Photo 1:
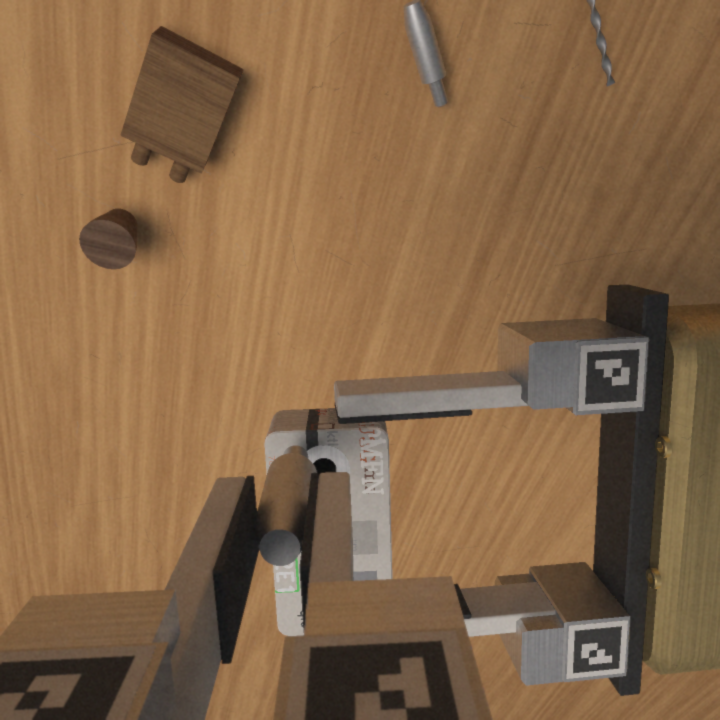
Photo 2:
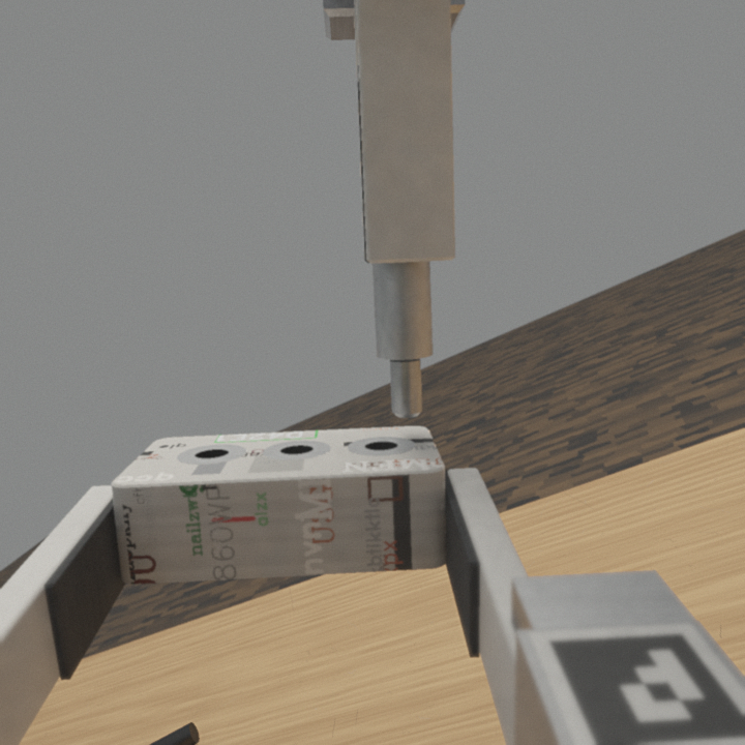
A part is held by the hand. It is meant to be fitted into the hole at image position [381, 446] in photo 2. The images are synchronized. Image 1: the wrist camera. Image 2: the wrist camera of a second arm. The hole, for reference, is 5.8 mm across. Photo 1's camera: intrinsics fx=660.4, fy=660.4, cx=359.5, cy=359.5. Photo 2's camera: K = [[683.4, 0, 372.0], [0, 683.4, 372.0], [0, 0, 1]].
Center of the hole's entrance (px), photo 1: (323, 469)
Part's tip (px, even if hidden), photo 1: (295, 455)
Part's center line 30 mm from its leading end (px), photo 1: (284, 521)
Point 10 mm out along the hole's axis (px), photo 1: (322, 488)
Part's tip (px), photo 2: (407, 415)
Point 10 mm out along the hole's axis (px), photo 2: (379, 389)
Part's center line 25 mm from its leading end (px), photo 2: (401, 276)
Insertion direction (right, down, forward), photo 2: [0.04, 0.98, 0.17]
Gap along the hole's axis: 3.9 mm
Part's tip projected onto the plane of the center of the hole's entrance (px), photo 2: (408, 436)
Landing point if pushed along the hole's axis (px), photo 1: (297, 449)
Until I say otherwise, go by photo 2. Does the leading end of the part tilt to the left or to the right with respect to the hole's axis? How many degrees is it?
Right, 1°
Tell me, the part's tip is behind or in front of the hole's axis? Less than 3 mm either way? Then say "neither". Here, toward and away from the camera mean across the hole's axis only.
Behind
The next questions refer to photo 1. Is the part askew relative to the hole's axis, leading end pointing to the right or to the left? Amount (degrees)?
0°
